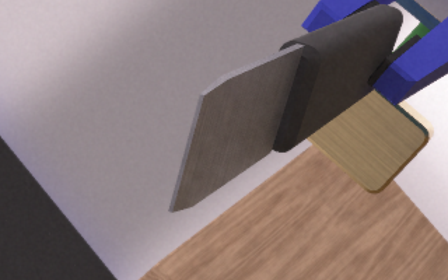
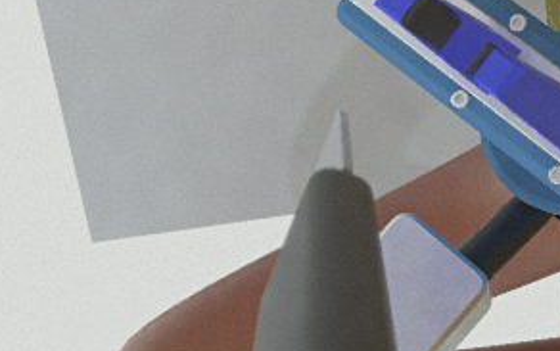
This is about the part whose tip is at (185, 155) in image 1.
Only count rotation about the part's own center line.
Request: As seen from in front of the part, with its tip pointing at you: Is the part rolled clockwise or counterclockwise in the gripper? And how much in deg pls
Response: 21 degrees counterclockwise

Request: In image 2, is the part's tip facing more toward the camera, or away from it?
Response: Away

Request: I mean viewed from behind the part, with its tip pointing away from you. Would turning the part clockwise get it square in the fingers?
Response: No

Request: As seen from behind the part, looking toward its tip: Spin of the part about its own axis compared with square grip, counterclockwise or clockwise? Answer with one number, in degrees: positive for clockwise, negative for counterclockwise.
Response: 21

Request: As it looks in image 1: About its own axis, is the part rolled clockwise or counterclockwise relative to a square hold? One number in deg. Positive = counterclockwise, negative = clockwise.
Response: 21
